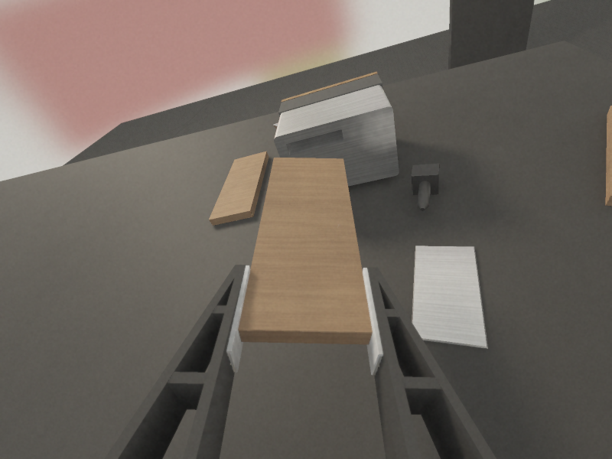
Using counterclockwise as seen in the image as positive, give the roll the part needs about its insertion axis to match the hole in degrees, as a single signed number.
17

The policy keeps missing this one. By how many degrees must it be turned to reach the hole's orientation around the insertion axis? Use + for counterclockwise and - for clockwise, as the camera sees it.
17°

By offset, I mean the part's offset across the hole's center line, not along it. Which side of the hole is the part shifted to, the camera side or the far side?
The camera side, 10 mm.

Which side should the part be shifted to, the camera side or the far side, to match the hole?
The far side, 10 mm.

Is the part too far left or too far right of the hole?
left

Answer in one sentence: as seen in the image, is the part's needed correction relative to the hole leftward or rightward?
Its needed correction is rightward.
